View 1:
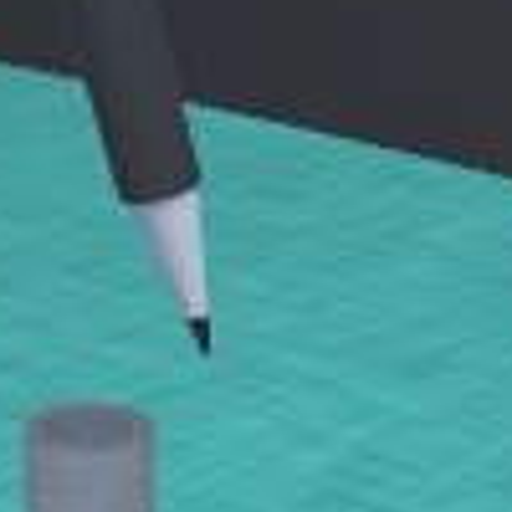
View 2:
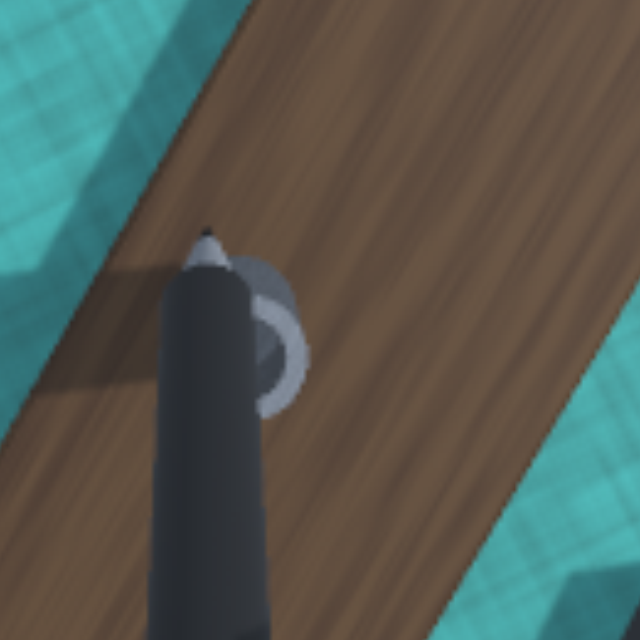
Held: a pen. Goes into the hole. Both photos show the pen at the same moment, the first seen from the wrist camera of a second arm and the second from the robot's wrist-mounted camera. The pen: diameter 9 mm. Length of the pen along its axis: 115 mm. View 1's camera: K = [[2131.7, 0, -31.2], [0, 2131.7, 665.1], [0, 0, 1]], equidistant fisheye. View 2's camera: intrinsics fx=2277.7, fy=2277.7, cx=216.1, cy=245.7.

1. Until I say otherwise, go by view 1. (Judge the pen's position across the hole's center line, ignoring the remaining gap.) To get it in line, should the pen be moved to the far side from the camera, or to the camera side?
To the camera side, 8 mm.
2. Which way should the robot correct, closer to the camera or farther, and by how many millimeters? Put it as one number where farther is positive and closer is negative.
-8 mm
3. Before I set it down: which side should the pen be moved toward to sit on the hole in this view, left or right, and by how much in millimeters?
Left, 12 millimeters
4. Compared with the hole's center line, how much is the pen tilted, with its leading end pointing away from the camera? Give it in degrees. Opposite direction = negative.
5.0
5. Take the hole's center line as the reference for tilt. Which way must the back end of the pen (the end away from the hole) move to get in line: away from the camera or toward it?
Away from the camera
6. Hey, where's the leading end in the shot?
(206, 354)
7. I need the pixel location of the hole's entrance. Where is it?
(89, 426)
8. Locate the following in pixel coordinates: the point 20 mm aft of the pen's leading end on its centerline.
(159, 184)
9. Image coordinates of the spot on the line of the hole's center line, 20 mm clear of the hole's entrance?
(86, 243)
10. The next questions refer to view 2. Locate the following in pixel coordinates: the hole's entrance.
(242, 358)
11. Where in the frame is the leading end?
(207, 231)
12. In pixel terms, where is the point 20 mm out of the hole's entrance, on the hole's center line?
(245, 391)
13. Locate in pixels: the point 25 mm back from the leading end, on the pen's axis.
(207, 328)
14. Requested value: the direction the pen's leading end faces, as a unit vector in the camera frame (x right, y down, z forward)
[-0.01, -0.37, 0.93]
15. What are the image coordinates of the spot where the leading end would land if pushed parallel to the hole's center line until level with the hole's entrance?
(207, 226)
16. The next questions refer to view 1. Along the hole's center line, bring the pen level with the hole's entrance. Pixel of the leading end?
(206, 399)
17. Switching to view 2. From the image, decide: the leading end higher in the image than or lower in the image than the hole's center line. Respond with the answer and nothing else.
Higher
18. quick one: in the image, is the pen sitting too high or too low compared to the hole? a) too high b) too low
a
